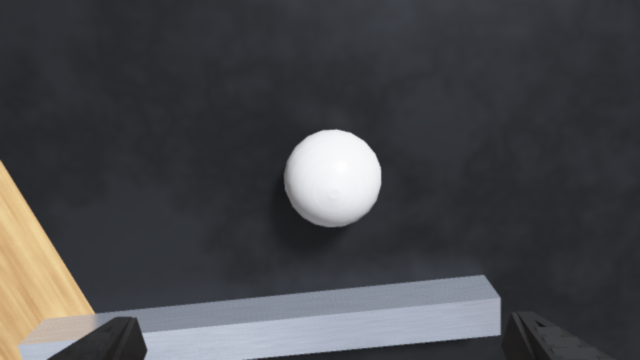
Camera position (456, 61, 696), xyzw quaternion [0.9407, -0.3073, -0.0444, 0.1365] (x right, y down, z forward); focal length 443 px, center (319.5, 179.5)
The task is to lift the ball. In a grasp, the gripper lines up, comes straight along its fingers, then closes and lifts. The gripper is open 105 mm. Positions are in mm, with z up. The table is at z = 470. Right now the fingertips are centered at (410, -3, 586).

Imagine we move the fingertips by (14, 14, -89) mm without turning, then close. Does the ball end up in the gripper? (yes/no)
yes
